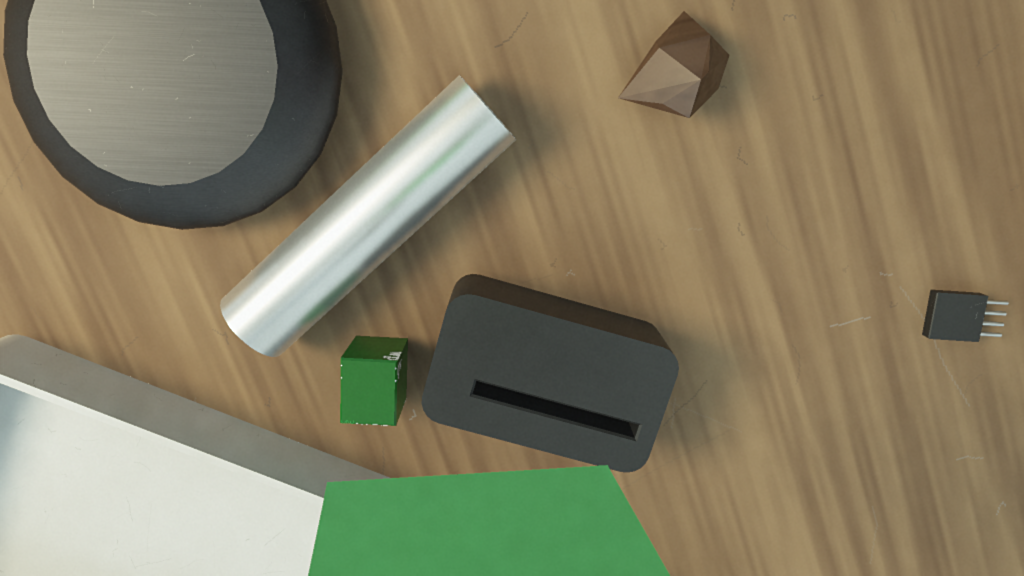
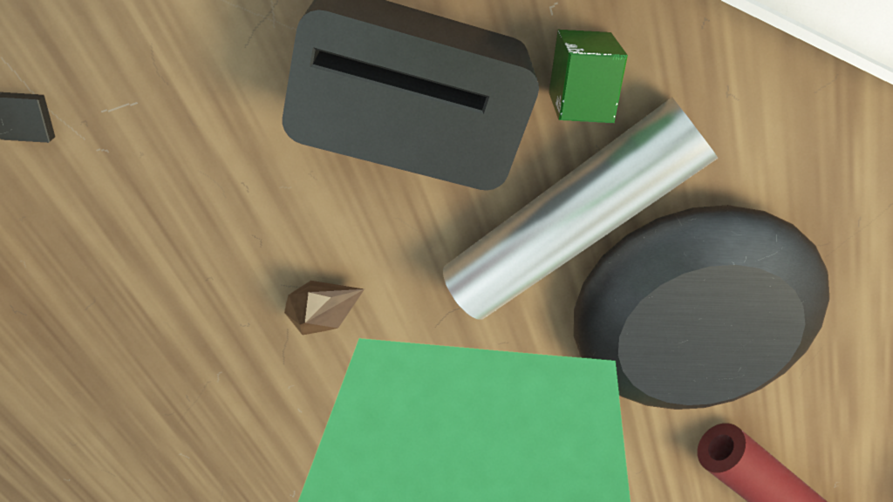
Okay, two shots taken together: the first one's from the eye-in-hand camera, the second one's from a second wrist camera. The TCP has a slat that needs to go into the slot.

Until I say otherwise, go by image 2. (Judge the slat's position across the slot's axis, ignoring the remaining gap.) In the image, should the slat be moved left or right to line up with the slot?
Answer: Left

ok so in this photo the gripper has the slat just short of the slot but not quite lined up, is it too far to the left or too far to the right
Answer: too far to the right

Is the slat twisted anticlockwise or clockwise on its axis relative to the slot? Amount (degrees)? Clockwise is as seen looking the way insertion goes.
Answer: Anticlockwise, 16 degrees

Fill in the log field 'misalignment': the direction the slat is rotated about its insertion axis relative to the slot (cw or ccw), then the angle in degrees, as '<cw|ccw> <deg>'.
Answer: ccw 16

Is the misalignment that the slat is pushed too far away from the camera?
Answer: Yes

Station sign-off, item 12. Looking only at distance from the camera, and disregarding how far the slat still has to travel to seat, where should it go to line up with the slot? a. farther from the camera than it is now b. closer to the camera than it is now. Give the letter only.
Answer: b

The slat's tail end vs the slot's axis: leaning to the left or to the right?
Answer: Left

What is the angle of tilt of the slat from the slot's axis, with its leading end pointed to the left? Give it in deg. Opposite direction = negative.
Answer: -8
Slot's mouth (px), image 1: (556, 410)
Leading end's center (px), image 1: (470, 481)
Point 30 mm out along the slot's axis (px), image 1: (562, 454)
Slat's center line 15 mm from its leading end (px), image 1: (478, 526)
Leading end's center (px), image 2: (484, 354)
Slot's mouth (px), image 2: (400, 81)
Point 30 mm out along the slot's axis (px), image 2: (393, 123)
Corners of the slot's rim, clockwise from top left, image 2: (314, 50), (486, 97), (482, 111), (312, 64)
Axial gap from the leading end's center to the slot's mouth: 88.6 mm
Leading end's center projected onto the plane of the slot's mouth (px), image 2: (470, 153)
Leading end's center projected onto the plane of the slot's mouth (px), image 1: (486, 337)

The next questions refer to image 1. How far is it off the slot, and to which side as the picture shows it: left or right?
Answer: 19.0 mm to the left

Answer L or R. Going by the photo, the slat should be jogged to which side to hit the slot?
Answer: R

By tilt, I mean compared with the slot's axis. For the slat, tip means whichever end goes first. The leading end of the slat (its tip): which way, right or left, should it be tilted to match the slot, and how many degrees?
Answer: Right, 8°
